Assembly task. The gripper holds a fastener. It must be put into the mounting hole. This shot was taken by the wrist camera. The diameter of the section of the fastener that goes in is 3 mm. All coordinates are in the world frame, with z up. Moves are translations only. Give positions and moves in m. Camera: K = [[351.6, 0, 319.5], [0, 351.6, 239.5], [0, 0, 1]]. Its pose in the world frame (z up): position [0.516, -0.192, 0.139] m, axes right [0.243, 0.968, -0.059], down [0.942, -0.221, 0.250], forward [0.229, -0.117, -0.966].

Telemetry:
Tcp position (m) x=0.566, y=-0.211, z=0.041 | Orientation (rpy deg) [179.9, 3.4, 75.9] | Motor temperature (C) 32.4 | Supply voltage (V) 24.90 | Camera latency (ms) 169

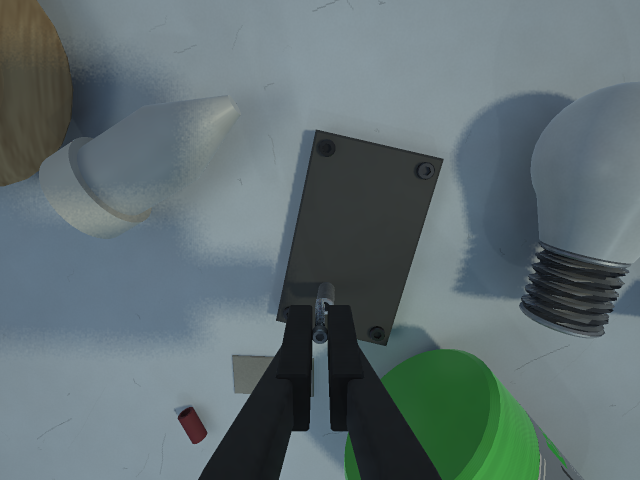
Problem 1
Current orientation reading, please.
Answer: [179.9, 3.4, 75.9]
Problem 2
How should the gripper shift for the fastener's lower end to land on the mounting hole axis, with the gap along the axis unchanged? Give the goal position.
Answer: x=0.569, y=-0.210, z=0.041
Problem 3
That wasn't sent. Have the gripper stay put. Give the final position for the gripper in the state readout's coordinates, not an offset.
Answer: x=0.566, y=-0.211, z=0.041
